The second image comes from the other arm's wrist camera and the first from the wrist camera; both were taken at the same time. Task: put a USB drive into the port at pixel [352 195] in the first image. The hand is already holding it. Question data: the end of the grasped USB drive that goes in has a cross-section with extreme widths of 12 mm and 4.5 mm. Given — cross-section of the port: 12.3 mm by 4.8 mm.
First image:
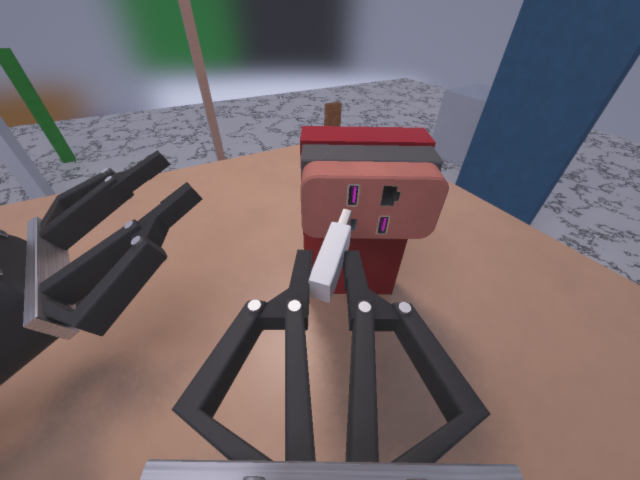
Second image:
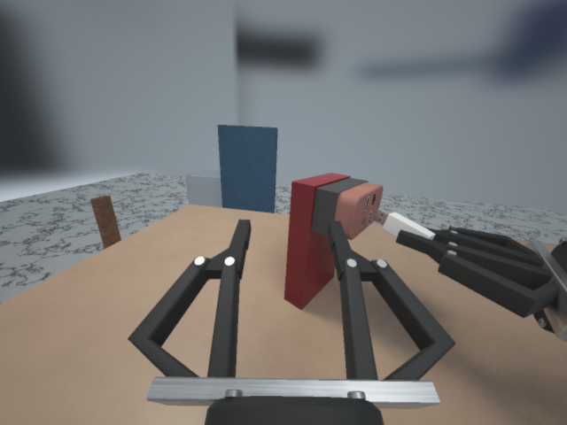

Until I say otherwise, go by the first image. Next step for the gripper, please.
Tilt the USB drive's back end 19 degrees right and 7 degrees towards the camera, pivoting on its tip. Move the USB drive 4.7 mm right and 5.5 mm towards the camera. Then guide it straight in.
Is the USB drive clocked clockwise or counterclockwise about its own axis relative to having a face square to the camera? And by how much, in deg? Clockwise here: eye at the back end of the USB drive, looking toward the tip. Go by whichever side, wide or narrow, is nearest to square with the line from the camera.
11 degrees counterclockwise
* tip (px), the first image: (346, 217)
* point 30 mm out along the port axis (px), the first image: (358, 230)
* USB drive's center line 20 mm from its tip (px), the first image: (336, 245)
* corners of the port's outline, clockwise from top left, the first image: (349, 185), (358, 185), (356, 205), (347, 205)
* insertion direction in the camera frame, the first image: [0.01, -0.66, 0.76]
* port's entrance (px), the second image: (367, 203)
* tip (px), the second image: (377, 214)
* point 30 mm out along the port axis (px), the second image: (401, 211)
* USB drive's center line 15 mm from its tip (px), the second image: (391, 222)
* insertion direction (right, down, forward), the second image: [-0.77, -0.26, 0.58]
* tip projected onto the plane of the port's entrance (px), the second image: (364, 210)
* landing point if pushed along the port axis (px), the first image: (345, 205)
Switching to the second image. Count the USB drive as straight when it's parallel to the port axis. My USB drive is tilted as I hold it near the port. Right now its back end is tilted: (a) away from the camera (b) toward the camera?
b
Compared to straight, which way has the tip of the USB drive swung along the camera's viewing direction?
Away from the camera
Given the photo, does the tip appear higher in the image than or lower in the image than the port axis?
lower
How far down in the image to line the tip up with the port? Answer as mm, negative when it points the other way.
-7.1
